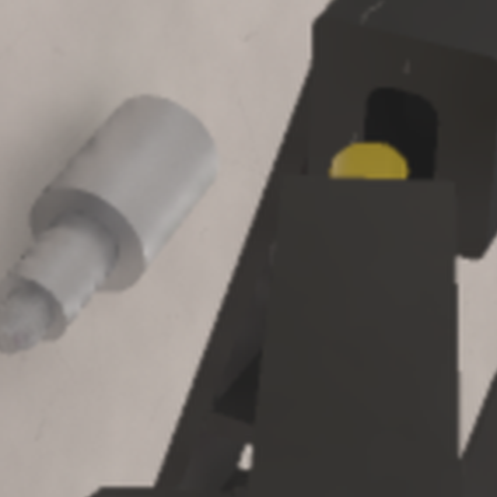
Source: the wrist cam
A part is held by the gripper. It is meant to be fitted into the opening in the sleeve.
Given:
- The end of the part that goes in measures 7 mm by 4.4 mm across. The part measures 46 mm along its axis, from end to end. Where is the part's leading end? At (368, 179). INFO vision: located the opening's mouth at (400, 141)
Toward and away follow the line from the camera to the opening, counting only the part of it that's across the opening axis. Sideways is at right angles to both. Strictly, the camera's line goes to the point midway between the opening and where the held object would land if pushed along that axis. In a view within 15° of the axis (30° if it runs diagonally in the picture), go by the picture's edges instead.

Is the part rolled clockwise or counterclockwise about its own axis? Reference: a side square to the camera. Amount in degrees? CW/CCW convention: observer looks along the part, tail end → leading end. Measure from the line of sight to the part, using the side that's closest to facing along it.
0 degrees
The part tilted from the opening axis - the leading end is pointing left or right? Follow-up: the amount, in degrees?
Left, 20 degrees
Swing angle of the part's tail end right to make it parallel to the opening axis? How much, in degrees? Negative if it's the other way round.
-20
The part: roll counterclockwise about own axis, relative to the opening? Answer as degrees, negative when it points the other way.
0
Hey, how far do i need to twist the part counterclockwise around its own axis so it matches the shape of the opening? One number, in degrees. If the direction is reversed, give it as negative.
0
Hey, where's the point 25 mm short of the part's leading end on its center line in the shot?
(354, 481)
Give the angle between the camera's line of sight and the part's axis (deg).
36 degrees
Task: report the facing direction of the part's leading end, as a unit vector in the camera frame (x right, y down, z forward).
[0.08, -0.64, 0.76]
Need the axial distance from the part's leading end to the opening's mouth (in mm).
5 mm
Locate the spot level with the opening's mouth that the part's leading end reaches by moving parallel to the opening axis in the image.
(398, 141)
